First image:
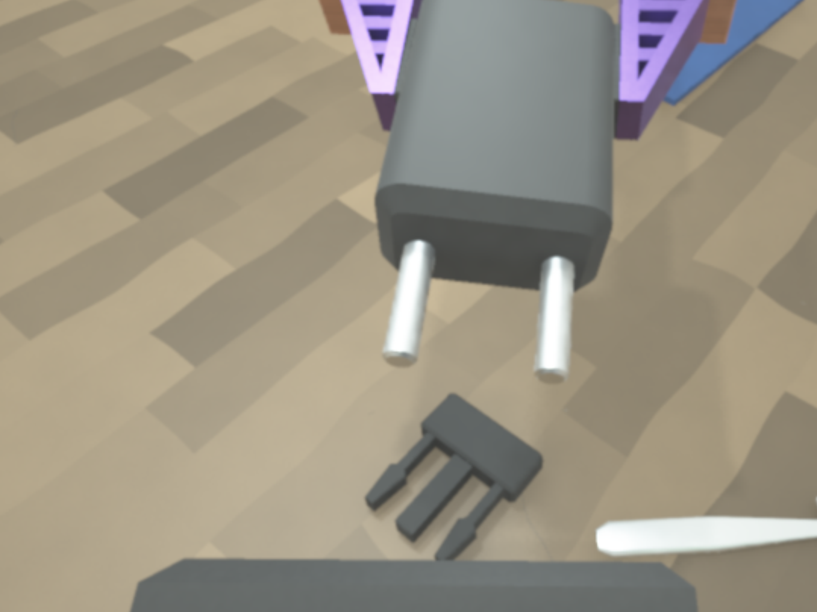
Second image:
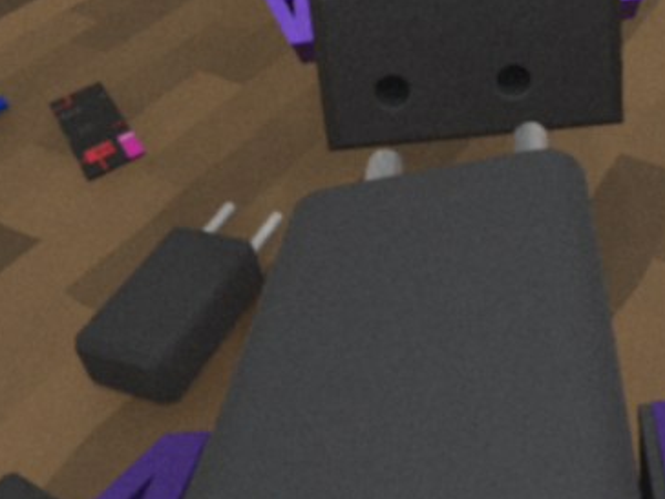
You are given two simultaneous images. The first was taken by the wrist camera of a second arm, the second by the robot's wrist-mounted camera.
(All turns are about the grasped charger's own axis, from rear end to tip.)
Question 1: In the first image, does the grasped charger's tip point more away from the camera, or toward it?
toward

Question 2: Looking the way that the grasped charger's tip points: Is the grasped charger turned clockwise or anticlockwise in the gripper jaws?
anticlockwise

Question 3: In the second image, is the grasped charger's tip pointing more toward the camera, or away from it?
away
